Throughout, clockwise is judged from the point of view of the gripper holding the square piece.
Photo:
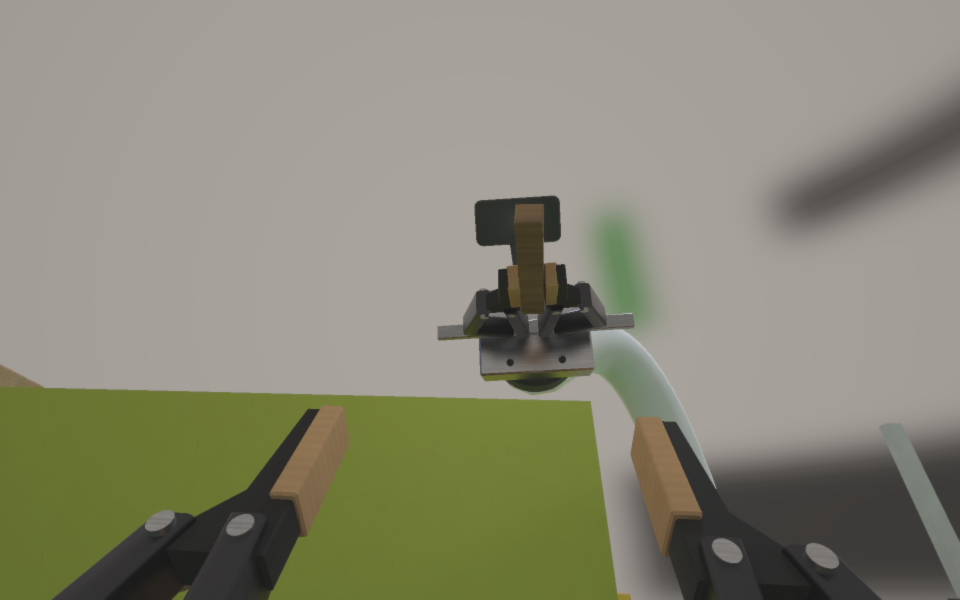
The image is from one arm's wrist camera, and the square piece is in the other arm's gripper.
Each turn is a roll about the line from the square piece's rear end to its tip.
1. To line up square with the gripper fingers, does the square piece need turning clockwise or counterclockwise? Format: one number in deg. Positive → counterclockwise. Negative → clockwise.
-6
